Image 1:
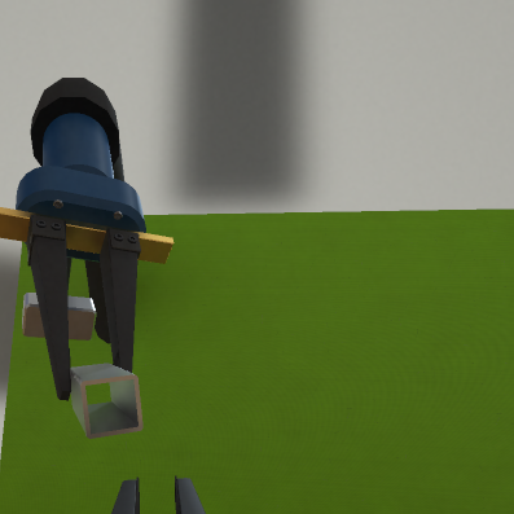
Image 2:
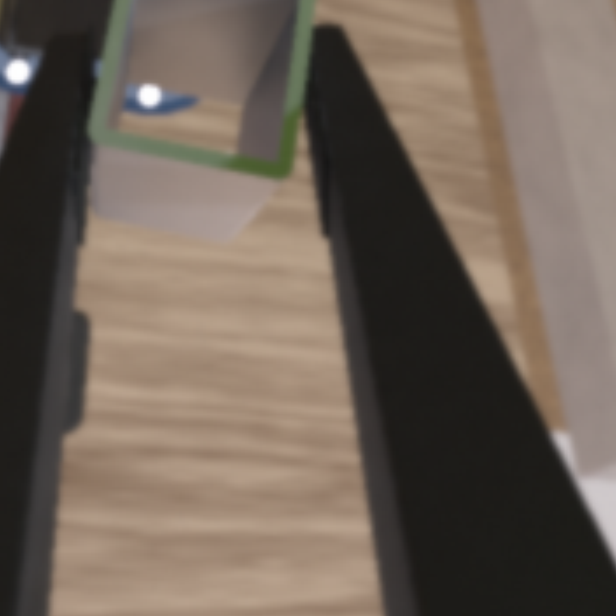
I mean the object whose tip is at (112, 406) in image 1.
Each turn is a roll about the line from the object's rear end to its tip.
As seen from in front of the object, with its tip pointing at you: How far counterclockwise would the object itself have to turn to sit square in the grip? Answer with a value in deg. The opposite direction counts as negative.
-12
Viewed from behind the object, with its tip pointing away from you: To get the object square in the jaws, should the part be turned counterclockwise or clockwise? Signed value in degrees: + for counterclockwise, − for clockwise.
+12
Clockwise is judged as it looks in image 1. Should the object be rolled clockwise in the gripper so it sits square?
Yes
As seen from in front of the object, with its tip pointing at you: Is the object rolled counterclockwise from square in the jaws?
Yes
